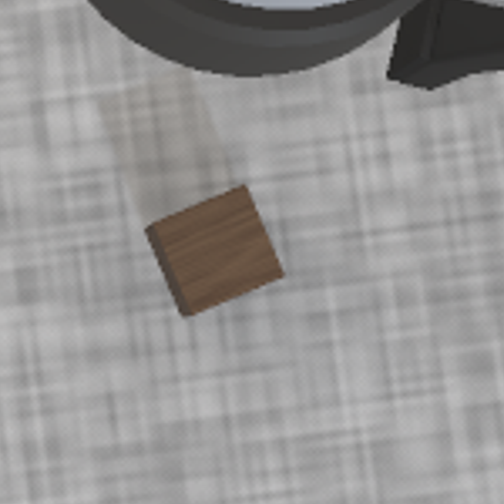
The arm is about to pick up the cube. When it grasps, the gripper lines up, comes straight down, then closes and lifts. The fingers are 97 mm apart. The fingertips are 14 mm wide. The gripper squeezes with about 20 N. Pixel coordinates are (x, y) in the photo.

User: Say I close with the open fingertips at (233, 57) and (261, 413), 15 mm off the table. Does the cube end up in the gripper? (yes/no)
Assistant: yes
